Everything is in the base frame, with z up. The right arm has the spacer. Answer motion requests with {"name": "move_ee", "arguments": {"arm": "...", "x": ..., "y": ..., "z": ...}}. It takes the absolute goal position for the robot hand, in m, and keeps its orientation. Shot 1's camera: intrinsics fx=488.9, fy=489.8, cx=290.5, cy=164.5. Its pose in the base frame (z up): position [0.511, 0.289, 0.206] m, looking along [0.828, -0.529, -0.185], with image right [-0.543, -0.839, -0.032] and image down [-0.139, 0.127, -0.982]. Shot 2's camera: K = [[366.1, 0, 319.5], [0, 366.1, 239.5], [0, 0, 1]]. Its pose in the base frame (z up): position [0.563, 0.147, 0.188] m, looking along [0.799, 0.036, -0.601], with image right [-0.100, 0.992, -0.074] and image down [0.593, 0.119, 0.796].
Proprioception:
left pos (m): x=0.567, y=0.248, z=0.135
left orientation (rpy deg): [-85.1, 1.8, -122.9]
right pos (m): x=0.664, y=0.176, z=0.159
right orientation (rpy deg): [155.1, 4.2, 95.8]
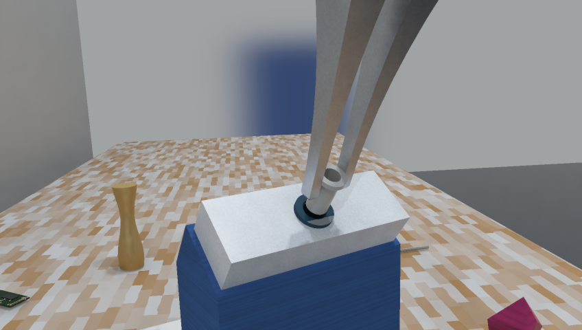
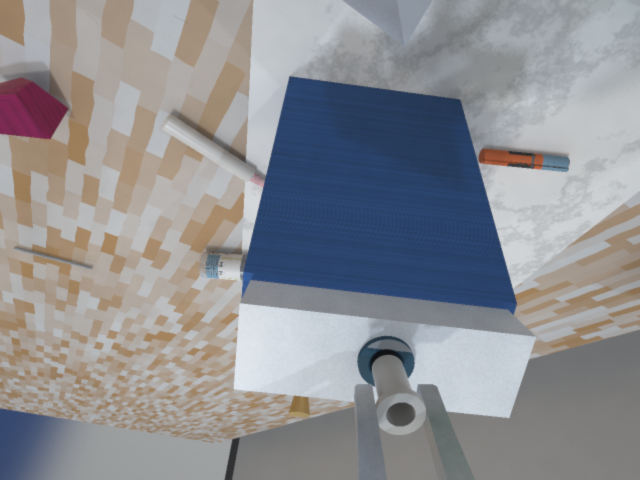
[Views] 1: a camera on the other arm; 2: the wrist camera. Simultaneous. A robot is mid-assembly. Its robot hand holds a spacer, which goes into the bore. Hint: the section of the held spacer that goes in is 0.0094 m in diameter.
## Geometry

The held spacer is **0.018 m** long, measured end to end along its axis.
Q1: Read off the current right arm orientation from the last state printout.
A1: [155.1, 4.2, 95.8]
